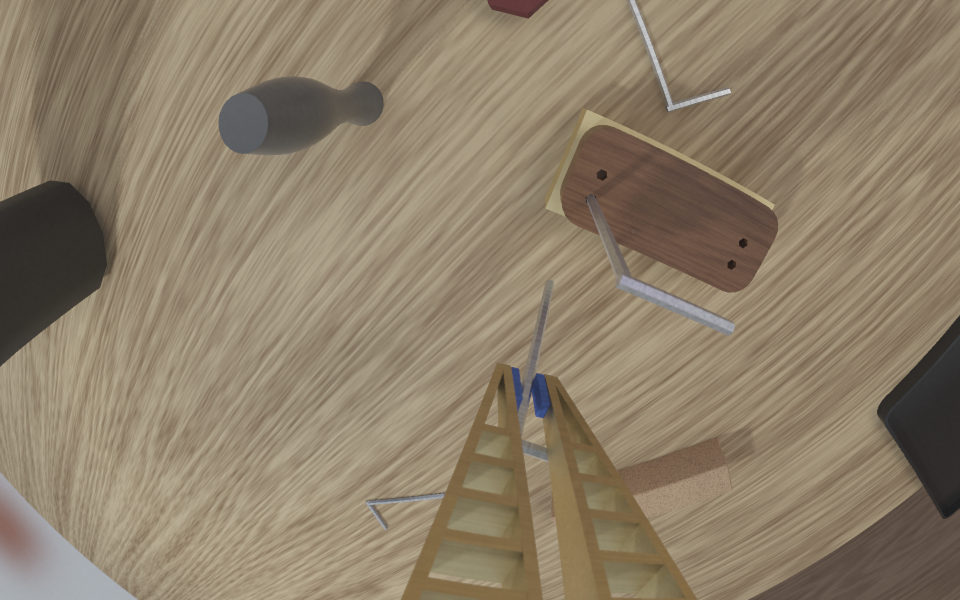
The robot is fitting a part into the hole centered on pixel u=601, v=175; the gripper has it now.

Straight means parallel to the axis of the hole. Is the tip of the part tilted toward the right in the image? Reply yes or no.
yes
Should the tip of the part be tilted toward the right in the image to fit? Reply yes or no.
no
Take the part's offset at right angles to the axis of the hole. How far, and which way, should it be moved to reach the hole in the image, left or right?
27 mm right
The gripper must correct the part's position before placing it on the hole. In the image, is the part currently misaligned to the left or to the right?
To the left
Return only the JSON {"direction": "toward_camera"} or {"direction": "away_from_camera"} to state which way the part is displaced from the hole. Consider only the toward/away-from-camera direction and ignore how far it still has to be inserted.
{"direction": "away_from_camera"}
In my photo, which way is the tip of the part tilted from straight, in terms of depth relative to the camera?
Toward the camera
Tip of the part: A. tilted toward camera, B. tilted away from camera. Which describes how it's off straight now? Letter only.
A
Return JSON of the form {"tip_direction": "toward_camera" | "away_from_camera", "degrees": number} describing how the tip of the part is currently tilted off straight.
{"tip_direction": "toward_camera", "degrees": 5}
